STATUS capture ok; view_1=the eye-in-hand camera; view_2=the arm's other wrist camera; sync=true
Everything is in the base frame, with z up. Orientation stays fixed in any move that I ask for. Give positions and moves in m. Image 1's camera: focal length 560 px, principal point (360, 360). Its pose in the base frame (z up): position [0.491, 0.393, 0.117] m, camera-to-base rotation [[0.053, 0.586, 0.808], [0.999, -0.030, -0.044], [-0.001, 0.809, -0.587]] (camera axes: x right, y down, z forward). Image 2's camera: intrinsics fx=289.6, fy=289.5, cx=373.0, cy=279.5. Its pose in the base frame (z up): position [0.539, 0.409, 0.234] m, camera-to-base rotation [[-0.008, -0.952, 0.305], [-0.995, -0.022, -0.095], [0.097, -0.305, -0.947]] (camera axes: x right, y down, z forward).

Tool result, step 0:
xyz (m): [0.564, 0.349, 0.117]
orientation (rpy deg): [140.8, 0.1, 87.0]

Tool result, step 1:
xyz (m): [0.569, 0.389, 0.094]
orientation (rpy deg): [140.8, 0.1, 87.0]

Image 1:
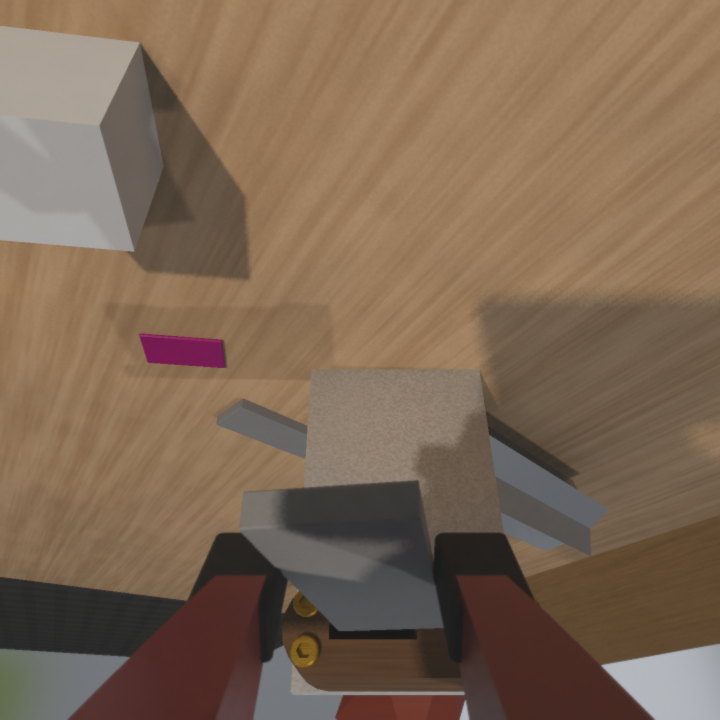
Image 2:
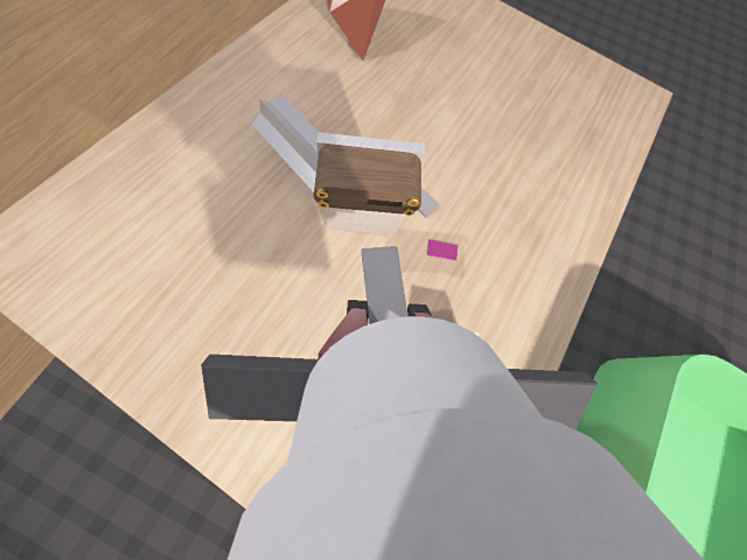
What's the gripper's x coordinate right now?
0.569 m
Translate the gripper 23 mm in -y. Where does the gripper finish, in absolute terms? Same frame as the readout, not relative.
[0.569, 0.366, 0.094]
